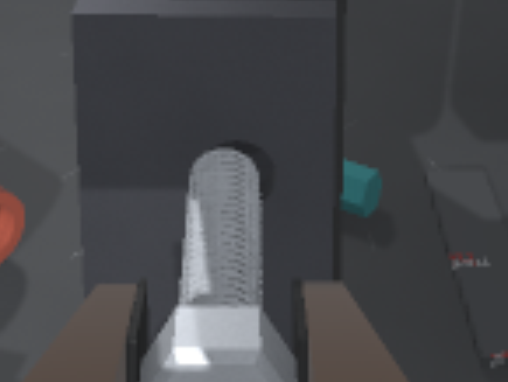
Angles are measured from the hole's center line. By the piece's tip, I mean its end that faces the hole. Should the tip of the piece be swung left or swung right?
It should be swung right.
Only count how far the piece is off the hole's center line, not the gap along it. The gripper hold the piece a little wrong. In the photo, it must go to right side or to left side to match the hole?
Right side
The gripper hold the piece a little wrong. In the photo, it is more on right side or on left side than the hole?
Left side
